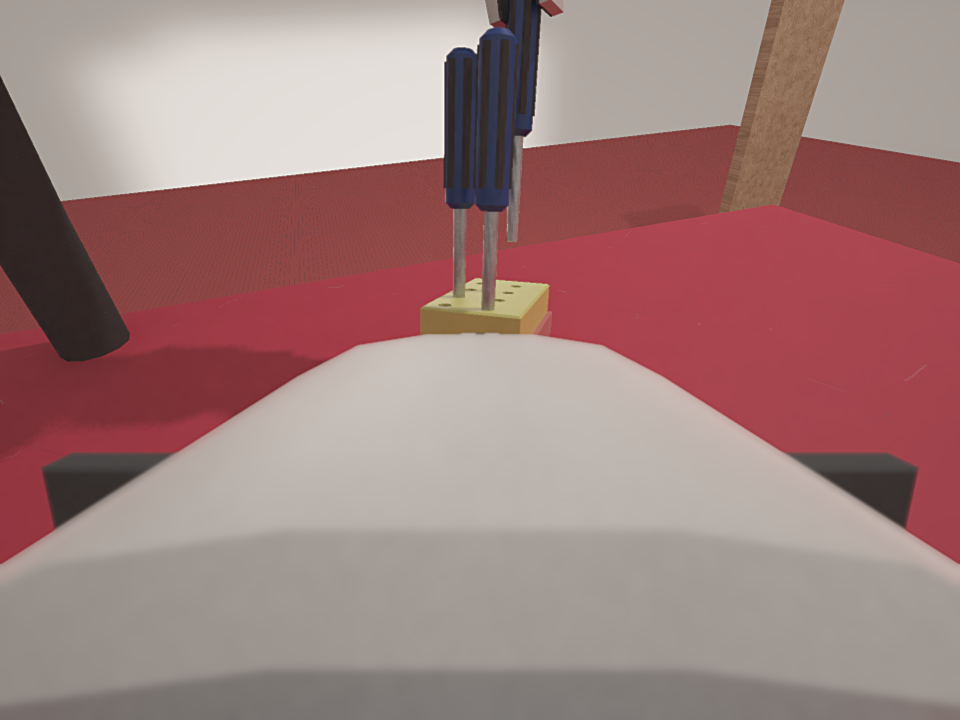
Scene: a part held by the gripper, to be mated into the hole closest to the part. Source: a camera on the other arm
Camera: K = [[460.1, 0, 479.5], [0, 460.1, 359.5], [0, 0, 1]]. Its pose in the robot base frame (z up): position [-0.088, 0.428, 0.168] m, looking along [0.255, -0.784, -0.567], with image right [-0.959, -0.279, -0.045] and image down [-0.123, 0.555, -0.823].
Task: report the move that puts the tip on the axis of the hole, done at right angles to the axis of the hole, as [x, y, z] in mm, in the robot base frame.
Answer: [-0.6, 5.0, 1.4]
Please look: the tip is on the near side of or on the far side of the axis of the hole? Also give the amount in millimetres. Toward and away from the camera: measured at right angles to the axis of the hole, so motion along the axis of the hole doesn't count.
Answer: Unclear from this view: probably between 1.0 mm to the near side and 13.0 mm to the far side. I'd look again from closer, or from another side.
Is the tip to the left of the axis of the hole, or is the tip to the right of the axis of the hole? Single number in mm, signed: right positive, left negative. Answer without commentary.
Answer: 0.5
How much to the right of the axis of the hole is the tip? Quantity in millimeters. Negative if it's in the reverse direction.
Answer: 0.5
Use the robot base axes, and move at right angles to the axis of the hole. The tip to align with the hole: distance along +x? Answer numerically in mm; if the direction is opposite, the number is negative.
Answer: -0.6
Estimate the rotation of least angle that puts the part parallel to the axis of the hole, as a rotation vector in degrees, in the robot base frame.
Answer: [0, 0, 0]
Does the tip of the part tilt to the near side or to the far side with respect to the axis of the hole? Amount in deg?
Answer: 0°
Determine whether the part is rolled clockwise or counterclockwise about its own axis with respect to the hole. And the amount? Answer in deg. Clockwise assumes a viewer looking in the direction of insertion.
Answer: Unclear from this view: somewhere between 40° clockwise and 1° clockwise. I'd look again from closer, or from another side.
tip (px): [511, 241]
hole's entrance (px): [508, 292]
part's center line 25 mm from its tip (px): [513, 196]
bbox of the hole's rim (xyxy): [501, 291, 514, 294]
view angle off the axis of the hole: 79°
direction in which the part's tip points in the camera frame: [-0.03, 0.94, 0.34]
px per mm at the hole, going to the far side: 0.3
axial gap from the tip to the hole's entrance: 29.3 mm
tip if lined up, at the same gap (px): [510, 242]
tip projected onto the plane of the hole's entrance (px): [508, 291]
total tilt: 0°
